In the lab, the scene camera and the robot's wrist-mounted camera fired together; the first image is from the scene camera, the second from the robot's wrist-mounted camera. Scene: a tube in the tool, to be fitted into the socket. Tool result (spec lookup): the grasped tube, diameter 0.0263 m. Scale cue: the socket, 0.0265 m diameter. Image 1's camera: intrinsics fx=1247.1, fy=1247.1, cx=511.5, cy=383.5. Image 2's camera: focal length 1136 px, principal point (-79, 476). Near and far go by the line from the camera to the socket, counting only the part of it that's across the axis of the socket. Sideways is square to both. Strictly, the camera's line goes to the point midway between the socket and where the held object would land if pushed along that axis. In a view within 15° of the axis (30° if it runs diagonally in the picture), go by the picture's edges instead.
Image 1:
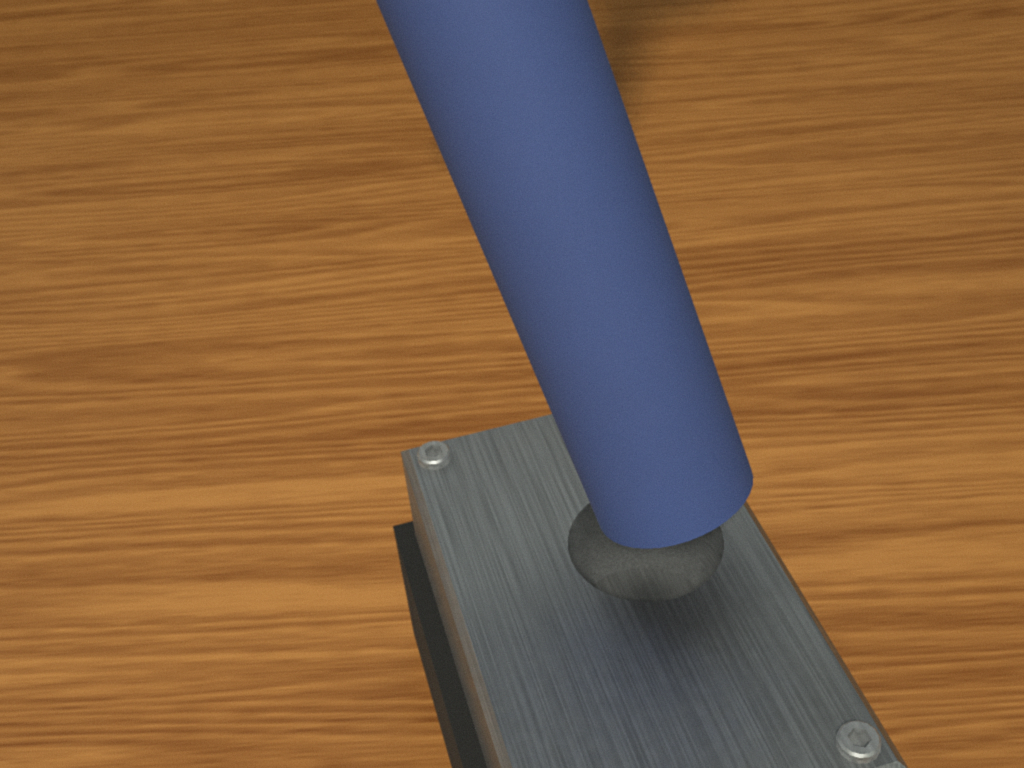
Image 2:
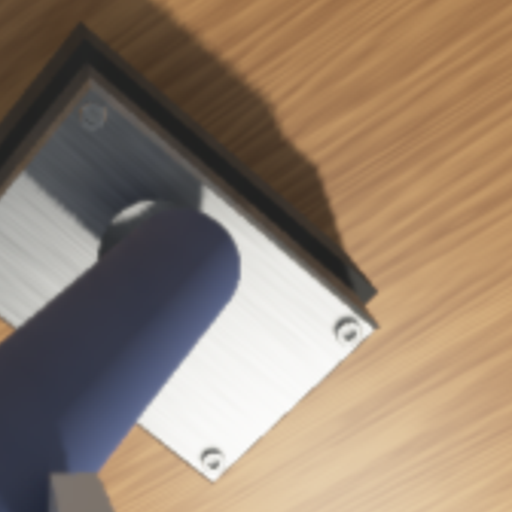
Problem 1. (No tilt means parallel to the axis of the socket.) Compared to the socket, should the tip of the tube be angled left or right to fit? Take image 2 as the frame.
Left.

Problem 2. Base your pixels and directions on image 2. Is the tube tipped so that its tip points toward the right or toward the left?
Its tip points toward the right.
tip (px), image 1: (674, 496)
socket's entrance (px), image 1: (645, 541)
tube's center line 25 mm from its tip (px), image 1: (625, 368)
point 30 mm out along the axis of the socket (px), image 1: (645, 410)
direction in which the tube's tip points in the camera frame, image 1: [0.36, 0.83, 0.43]
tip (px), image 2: (181, 267)
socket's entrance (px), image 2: (154, 257)
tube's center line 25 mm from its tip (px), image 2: (148, 301)
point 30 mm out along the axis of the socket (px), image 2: (167, 299)
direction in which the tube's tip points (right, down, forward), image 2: [0.45, -0.42, 0.79]
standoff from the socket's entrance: 12.2 mm
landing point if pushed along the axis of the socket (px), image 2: (175, 251)
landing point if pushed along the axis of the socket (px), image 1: (673, 546)

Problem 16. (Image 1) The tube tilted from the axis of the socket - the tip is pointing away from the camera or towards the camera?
towards

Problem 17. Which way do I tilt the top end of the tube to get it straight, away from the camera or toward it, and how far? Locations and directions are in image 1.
Toward the camera, 11 degrees

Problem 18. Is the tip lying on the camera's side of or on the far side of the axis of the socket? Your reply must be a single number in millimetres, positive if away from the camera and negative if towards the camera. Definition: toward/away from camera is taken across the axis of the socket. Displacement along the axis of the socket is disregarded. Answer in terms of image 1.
-1.1

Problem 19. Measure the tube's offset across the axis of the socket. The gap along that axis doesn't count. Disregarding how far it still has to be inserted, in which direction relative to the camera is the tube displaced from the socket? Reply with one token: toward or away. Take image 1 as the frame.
toward
